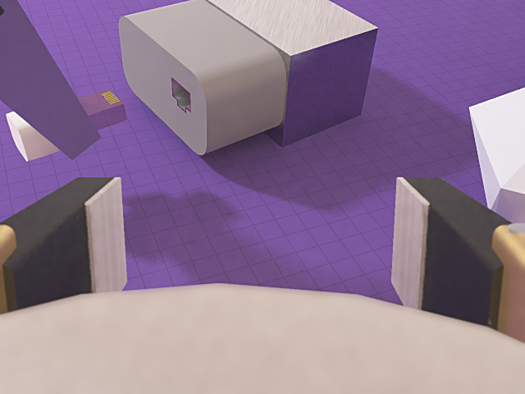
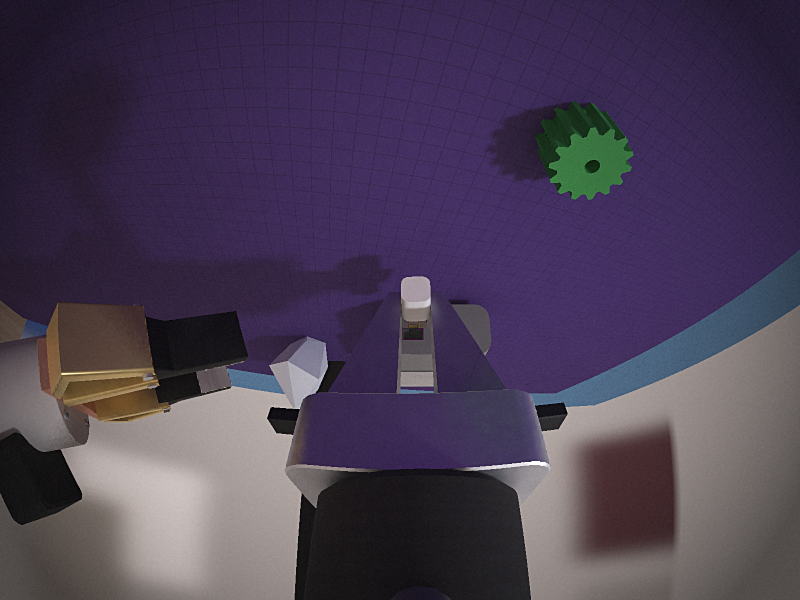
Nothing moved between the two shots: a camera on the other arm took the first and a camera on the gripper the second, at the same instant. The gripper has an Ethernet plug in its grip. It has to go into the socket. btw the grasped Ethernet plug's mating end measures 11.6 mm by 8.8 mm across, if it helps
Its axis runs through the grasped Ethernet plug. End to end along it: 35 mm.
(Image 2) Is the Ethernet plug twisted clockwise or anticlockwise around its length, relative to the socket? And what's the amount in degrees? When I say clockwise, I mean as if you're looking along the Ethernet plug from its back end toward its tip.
anticlockwise, 2°
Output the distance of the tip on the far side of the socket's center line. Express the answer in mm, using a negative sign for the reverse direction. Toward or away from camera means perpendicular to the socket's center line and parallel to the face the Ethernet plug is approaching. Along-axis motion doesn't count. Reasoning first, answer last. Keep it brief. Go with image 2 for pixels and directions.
Image 2: tip at (415, 322), socket at (413, 333)
Image 1: tip at (118, 104), socket at (181, 94)
Let g be the gap along the axis, d the offset away from image 2's camera, and s the offset to the right in image 2
s ≈ 1.6 mm
In image 2 it looks 6.3 mm out along the axis: 0.39 g + 0.92 d - 0.01 s = 6.3
In image 1 it looks 21.4 mm out along the axis: 0.91 g + 0.23 d + 0.34 s = 21.4
Solving: g = 23.7 mm, d = -3.2 mm
=> -3.2
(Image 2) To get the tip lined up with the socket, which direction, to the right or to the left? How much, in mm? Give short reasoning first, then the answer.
Tip at (415, 322), socket at (413, 333)
Gap along the axis ≈ 23.7 mm
Pushed straight in, it lands at (415, 338)
Its miss has a component of 2.7 px to the right
Scale that way ≈ 1.62 px/mm
Offset = 2.7 / 1.62 = 1.7 mm
=> left, 1.7 mm
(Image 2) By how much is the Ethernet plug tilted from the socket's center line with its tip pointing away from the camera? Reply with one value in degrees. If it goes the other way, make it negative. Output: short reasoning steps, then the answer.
Tip at (415, 322)
30 mm back along its center line: (415, 294)
If it were straight, that would be at (415, 295)
The difference has a component of 1.4 px further from the camera
At about 1.85 px/mm, that's 1.4 / 1.85 = 0.8 mm
Its back end leans asin(0.8 / 30) = 2° that way, so its tip points nearer to the camera
=> -2
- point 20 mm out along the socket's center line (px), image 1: (131, 110)
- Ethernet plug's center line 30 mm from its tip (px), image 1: (31, 133)
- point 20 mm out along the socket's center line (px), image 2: (412, 320)
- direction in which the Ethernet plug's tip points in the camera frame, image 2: [0.04, 0.50, 0.86]
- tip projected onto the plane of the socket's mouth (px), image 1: (178, 85)
